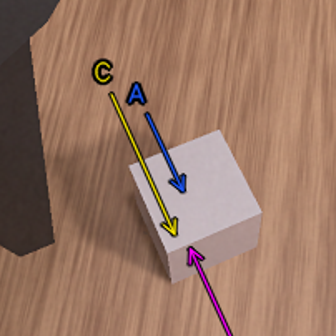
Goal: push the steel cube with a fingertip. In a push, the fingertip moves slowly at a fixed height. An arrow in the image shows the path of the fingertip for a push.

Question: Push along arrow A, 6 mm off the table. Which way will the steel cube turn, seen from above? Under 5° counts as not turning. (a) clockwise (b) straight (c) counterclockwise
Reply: b
